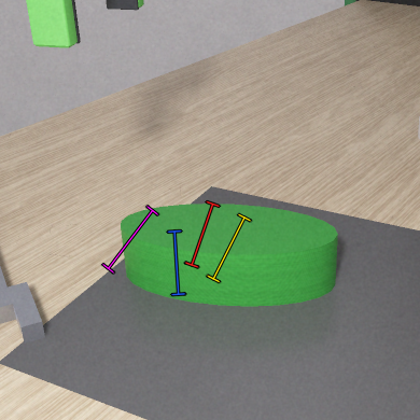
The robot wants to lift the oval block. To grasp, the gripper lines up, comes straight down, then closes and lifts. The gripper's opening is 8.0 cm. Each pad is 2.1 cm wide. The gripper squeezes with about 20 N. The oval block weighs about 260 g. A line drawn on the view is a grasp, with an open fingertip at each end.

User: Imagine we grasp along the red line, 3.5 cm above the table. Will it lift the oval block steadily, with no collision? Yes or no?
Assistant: Yes
